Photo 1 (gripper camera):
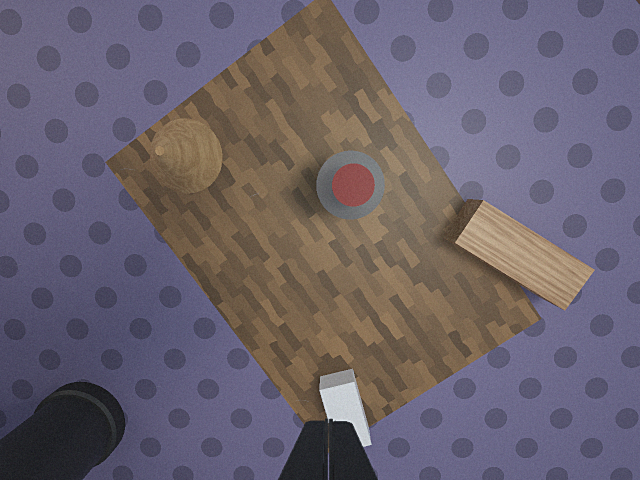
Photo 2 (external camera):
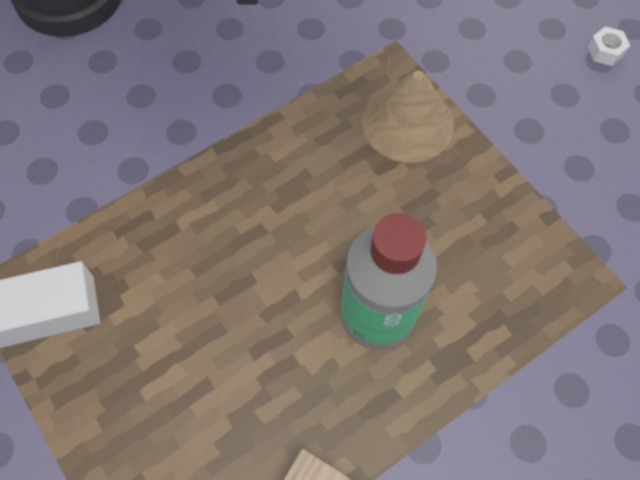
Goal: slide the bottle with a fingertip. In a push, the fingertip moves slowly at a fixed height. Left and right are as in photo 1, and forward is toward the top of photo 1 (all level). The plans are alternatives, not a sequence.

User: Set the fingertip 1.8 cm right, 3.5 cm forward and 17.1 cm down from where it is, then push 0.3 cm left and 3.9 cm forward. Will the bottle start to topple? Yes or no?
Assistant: Yes

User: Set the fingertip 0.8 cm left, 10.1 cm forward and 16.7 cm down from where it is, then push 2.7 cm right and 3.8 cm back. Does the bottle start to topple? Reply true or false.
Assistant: true

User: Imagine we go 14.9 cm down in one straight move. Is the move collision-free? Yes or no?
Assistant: Yes
